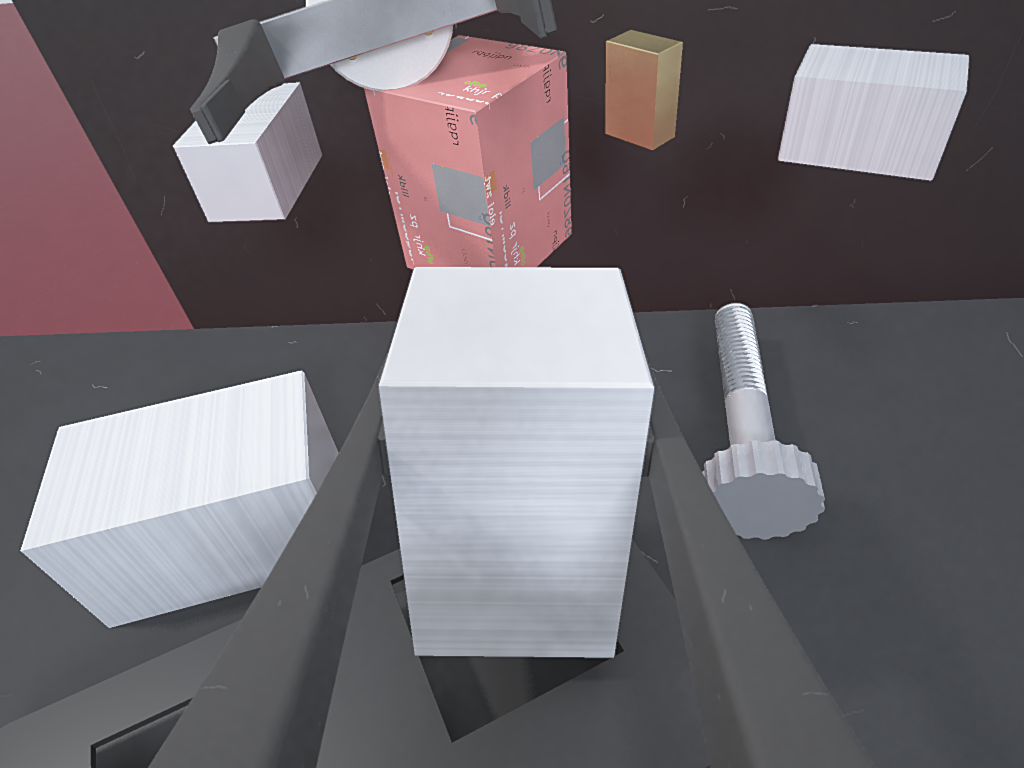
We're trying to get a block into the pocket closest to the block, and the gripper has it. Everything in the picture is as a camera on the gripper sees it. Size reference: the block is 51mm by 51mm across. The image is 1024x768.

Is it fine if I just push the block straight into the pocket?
No. Tilt the block's top 7 degrees to the left and 9 degrees nearer to the camera, pivoting on its bottom. Roll it 25 degrees anticlockwise, as seen from its top. Shift the block 6.0 mm to the left and 4.9 mm nearer to the camera. Then push it straight in.
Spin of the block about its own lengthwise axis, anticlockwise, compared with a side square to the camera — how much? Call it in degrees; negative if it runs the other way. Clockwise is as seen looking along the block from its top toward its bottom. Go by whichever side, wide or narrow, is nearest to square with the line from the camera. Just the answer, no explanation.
0
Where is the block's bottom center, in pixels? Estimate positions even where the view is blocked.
[514, 578]
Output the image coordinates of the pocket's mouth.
[500, 613]
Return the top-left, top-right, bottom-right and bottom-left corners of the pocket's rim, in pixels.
[390, 580], [539, 512], [624, 651], [451, 743]
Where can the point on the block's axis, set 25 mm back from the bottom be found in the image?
[515, 516]
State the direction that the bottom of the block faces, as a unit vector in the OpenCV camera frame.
[0.00, 0.82, 0.57]
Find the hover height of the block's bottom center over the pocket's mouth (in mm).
9.7
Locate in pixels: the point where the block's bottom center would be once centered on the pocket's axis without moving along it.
[497, 598]
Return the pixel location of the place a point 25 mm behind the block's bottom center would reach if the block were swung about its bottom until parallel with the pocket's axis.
[506, 530]
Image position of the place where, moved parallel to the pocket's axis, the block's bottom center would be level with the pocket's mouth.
[517, 594]
